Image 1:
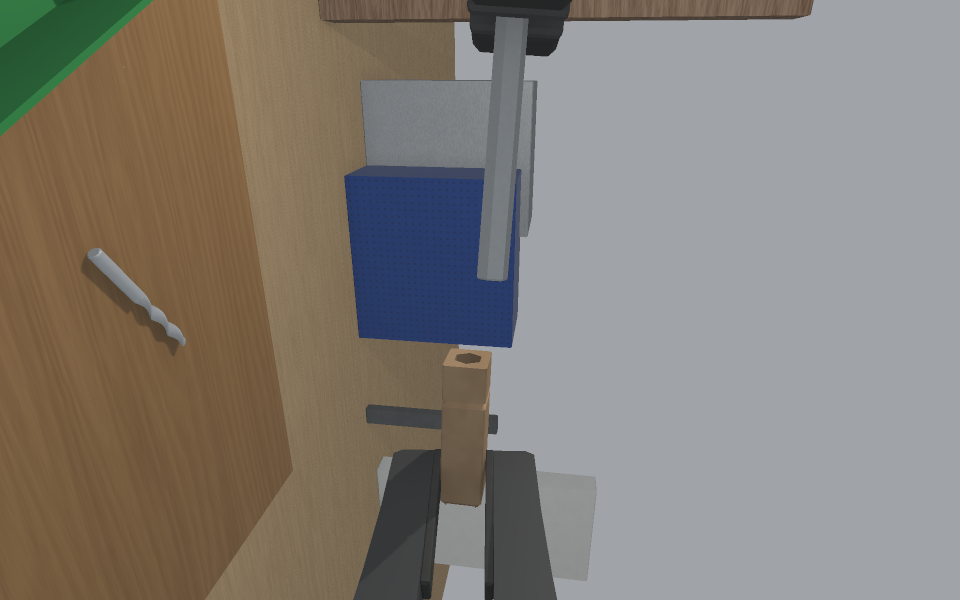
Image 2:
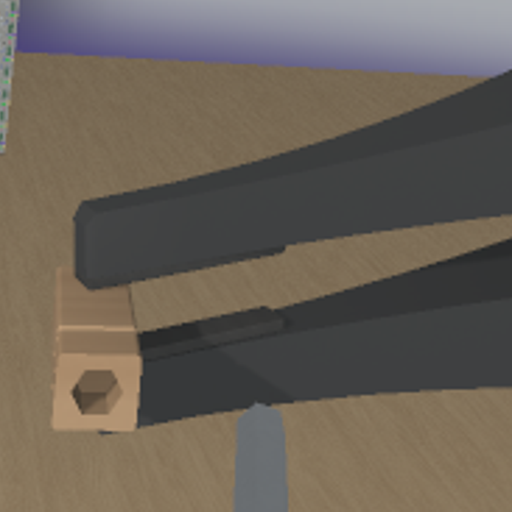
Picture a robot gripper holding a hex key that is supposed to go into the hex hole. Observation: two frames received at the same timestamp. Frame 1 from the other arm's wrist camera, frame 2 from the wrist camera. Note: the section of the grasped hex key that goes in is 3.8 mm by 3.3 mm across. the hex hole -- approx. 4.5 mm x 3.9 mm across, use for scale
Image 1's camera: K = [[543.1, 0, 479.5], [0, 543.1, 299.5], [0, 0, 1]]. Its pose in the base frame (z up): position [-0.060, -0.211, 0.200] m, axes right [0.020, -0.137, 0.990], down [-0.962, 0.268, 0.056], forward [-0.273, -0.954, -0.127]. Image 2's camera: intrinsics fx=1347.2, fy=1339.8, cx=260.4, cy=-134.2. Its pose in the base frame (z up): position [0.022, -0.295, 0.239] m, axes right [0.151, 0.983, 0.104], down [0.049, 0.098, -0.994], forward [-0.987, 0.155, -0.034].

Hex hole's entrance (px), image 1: (468, 358)
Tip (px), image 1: (492, 279)
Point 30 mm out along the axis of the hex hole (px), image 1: (475, 153)
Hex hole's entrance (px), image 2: (97, 392)
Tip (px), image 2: (261, 426)
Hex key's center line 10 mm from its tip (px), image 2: (261, 487)
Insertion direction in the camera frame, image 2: [-0.15, -0.03, 0.99]
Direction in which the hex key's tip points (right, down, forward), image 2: [0.00, 0.00, 1.00]
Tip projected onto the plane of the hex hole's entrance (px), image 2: (234, 348)
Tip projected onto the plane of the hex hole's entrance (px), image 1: (486, 393)
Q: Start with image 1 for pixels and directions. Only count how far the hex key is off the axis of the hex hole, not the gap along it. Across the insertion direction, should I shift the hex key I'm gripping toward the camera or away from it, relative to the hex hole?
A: I should shift it away from the camera.
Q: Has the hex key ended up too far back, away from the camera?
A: No
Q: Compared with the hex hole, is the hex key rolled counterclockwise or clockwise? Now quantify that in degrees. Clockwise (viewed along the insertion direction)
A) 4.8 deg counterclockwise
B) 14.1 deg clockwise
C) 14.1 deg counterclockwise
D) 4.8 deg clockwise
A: B
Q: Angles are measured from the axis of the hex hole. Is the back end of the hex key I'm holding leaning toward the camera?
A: No.
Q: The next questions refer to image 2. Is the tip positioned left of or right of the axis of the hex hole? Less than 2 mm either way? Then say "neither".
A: Right
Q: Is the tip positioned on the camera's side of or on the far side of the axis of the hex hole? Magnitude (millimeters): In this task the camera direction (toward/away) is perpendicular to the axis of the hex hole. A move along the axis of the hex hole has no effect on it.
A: Camera's side, 0.7 mm
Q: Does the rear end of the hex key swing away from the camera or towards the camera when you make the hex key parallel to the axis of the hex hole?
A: Away
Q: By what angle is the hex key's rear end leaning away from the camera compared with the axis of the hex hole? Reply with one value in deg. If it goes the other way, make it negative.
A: -3.4
